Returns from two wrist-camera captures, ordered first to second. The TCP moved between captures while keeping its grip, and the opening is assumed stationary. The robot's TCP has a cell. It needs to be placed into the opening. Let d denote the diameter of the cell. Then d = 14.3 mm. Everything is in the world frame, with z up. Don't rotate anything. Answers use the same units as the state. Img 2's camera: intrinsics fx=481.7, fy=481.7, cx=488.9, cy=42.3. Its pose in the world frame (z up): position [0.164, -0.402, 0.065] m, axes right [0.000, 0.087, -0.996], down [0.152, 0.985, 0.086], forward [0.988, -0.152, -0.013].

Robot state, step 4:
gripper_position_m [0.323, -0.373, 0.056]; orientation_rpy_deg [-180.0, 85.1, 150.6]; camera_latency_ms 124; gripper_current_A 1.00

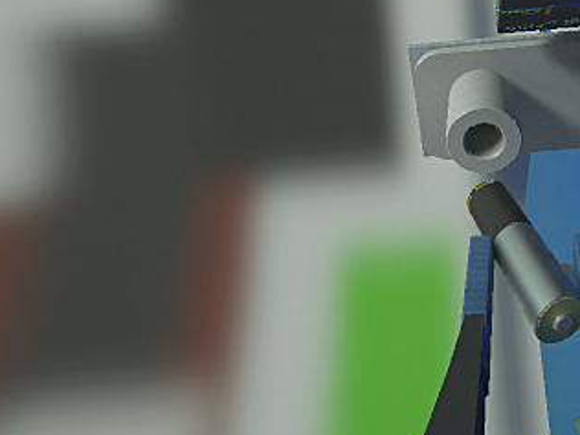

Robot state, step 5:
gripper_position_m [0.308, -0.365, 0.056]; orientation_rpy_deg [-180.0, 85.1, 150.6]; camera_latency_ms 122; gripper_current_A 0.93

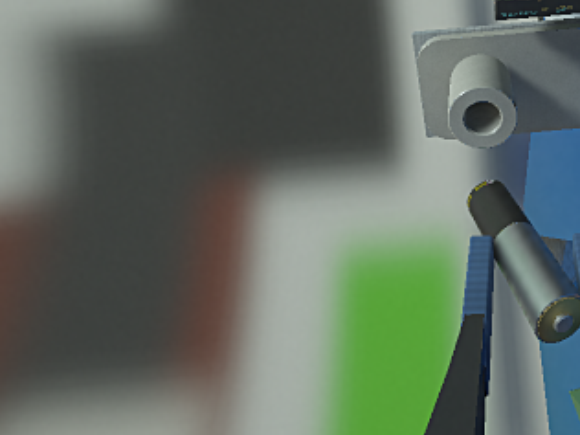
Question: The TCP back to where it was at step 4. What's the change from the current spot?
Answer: [0.015, -0.008, 0.000]
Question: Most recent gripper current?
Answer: 0.93 A
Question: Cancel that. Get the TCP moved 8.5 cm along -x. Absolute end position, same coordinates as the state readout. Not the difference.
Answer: [0.223, -0.365, 0.056]
